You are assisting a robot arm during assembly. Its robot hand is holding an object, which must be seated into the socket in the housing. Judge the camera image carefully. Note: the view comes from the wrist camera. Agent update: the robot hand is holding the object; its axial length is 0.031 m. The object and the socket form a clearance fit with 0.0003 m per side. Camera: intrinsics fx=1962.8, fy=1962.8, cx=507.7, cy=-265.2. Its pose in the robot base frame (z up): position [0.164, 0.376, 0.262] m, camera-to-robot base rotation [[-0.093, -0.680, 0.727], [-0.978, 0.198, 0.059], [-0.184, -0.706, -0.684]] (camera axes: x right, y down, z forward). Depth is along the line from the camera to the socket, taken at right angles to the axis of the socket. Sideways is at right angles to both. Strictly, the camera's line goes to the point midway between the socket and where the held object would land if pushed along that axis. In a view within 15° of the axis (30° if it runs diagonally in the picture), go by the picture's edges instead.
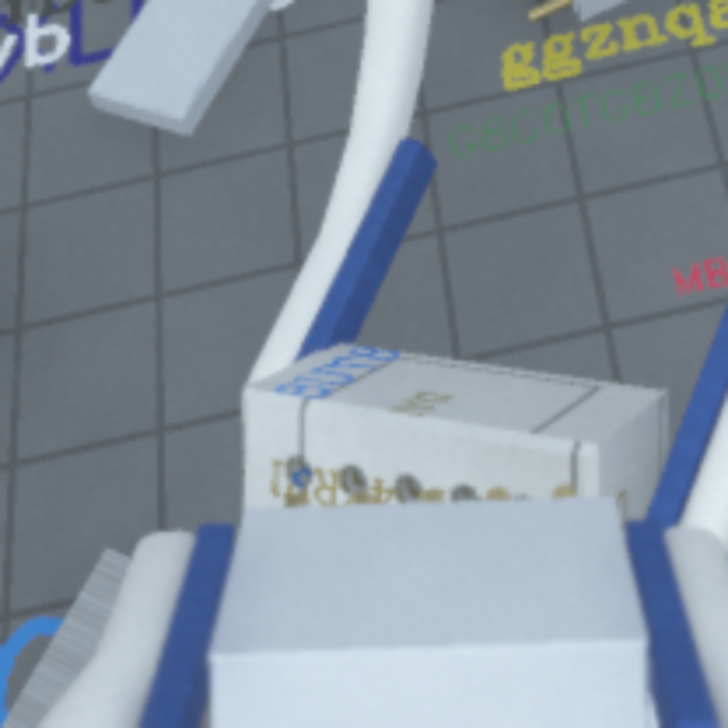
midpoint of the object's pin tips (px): [431, 501]
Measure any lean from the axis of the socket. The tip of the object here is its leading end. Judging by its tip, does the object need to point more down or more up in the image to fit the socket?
down
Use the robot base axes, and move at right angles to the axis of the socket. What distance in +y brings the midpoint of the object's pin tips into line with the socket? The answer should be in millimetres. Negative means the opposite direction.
4.8
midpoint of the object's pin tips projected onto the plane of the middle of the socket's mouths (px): [462, 480]
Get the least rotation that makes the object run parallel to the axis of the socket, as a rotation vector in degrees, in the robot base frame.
[-19, 7, -19]
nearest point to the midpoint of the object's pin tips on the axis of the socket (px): [374, 514]
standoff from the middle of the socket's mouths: 5.3 mm
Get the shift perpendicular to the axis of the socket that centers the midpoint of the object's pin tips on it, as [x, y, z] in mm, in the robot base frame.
[0.7, 4.8, -1.8]
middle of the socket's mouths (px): [406, 493]
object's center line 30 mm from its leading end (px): [430, 690]
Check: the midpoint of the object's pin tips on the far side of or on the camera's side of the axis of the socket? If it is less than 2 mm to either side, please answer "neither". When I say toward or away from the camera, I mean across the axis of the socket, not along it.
camera's side
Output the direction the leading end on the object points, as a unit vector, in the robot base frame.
[0.72, 0.10, -0.68]
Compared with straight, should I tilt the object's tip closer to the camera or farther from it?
Closer to the camera.
